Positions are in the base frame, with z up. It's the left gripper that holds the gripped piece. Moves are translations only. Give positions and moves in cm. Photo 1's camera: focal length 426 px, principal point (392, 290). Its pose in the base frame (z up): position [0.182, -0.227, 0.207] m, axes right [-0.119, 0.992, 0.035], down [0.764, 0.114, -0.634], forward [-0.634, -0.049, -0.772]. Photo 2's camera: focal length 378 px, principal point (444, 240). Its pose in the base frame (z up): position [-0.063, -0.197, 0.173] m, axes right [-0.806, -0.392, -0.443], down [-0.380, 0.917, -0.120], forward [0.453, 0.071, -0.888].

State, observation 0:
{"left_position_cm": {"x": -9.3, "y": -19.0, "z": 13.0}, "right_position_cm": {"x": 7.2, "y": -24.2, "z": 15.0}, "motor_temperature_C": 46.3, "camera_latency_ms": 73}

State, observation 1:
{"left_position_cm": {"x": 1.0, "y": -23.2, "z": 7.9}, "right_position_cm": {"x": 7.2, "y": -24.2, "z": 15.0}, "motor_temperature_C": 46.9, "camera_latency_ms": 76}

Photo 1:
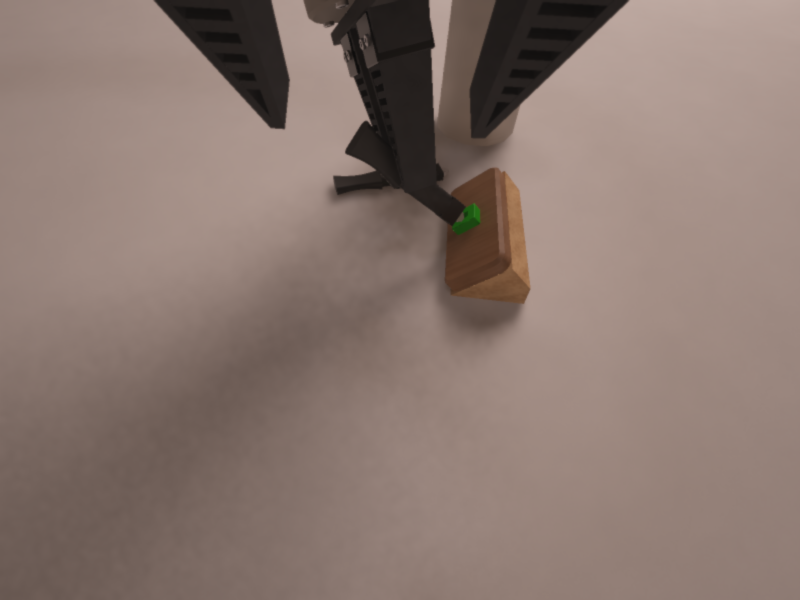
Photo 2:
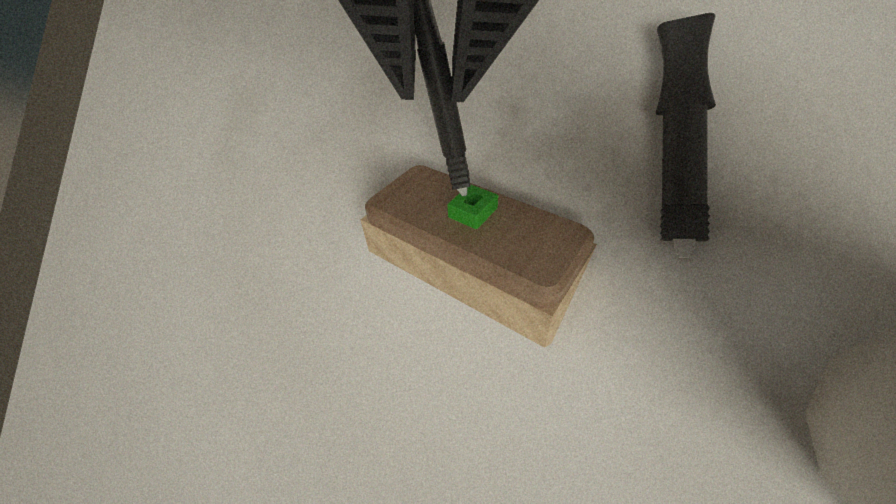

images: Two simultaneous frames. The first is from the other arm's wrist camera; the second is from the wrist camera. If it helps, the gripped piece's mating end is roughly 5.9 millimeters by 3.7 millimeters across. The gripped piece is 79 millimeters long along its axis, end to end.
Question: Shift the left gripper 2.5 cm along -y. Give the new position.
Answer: {"x": 1.0, "y": -25.7, "z": 7.9}
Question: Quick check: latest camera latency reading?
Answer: 76 ms
